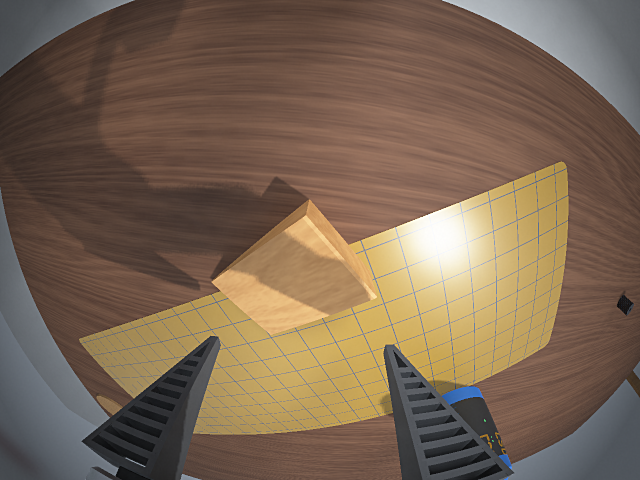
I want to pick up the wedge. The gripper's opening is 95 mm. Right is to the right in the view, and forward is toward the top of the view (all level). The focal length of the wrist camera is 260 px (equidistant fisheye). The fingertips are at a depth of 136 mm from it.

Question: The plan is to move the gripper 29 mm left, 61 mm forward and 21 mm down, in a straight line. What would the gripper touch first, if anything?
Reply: The wedge

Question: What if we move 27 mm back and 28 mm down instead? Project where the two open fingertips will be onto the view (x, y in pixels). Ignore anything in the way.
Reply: (239, 340) and (371, 345)

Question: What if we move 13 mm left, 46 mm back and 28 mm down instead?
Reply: (228, 354) and (351, 362)
